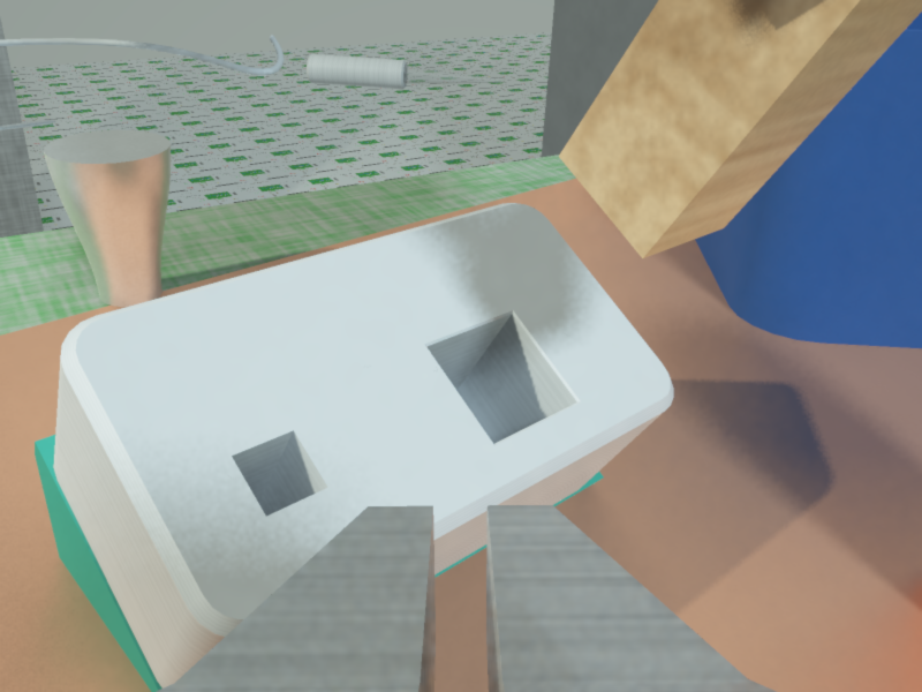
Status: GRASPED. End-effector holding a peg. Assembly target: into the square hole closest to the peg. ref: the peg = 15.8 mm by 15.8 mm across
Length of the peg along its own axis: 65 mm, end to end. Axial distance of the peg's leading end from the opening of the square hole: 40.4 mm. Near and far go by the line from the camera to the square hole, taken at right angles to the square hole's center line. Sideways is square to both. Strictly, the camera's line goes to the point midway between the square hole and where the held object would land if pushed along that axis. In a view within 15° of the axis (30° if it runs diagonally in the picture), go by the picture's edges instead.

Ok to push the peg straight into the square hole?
Yes. It's lined up and straight, so push it straight in.

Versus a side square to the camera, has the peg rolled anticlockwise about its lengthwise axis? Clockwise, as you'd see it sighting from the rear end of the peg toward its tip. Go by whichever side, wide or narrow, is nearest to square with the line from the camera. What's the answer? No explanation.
no
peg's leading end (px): (643, 193)
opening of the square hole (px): (504, 373)
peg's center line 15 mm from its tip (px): (718, 95)
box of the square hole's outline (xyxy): [427, 312, 578, 442]
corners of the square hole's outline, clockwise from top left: (427, 345), (512, 312), (578, 401), (494, 442)
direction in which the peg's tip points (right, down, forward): [-0.38, 0.56, 0.74]
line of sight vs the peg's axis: 57.1°
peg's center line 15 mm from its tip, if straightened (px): (718, 95)
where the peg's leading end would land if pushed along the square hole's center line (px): (502, 375)
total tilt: 0.3°
